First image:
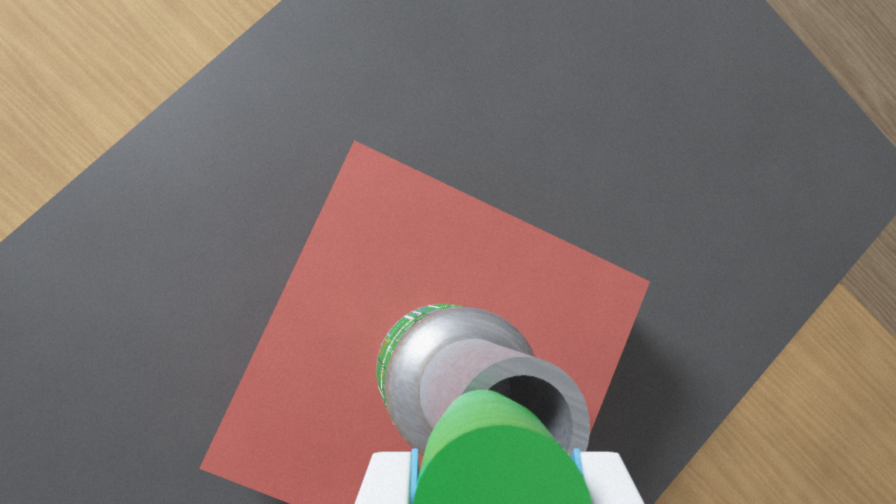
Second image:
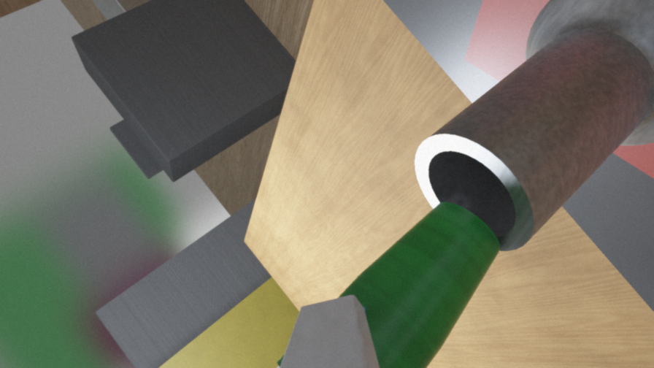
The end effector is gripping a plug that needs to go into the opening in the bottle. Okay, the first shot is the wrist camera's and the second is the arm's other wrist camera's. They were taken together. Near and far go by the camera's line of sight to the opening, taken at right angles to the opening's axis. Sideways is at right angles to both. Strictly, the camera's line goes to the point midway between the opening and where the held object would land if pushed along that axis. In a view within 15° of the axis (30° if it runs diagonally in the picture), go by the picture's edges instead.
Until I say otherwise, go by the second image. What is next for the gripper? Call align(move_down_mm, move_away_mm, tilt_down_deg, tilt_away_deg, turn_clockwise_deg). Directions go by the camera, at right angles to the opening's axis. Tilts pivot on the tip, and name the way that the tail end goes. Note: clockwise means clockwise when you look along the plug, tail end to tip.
align(-4.5, -6.8, -6, -8, 0)

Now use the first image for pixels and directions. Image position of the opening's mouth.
[522, 428]

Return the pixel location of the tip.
[482, 430]

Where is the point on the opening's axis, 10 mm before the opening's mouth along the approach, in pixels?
[539, 441]

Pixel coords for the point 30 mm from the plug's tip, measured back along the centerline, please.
[493, 480]

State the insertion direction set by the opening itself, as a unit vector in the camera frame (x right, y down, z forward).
[-0.18, 0.06, 0.98]

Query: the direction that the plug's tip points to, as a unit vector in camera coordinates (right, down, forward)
[0.00, 0.05, 1.00]

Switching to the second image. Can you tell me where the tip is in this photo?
[466, 228]

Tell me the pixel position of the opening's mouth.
[468, 194]

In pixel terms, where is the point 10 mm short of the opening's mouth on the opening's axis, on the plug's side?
[434, 225]

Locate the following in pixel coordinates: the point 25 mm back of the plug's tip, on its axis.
[387, 323]

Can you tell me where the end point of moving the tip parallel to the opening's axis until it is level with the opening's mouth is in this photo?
[471, 224]

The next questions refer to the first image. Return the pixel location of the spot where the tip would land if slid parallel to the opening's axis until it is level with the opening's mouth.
[480, 429]
